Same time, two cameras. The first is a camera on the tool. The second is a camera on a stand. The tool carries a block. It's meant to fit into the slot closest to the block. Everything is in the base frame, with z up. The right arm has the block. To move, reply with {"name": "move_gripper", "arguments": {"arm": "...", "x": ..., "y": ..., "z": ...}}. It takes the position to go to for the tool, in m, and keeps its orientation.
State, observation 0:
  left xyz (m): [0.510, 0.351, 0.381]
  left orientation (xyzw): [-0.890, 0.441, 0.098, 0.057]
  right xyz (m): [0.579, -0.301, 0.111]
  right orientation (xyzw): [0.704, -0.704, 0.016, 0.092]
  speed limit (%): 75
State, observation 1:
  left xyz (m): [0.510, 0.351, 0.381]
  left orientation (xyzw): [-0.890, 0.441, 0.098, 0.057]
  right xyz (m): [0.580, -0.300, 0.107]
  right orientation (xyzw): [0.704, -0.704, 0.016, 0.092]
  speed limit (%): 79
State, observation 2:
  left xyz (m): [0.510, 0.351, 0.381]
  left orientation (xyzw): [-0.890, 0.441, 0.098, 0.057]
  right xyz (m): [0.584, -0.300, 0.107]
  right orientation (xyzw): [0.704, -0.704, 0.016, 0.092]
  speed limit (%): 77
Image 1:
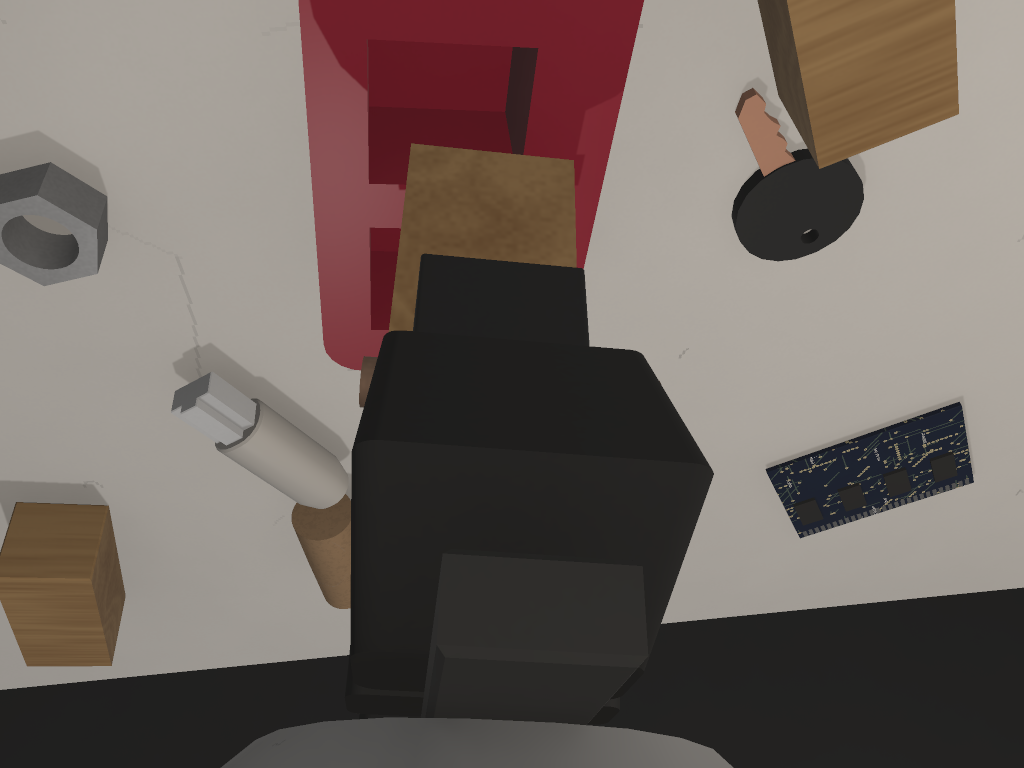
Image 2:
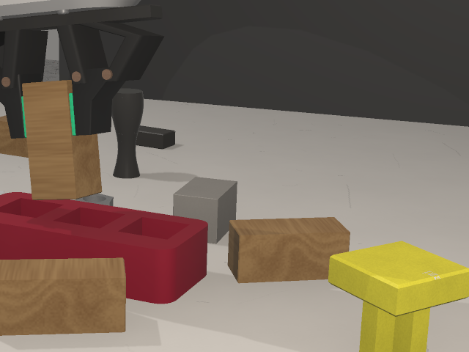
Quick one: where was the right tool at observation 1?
[0.580, -0.300, 0.107]
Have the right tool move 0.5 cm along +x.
{"name": "move_gripper", "arguments": {"arm": "right", "x": 0.589, "y": -0.300, "z": 0.107}}
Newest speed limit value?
77%
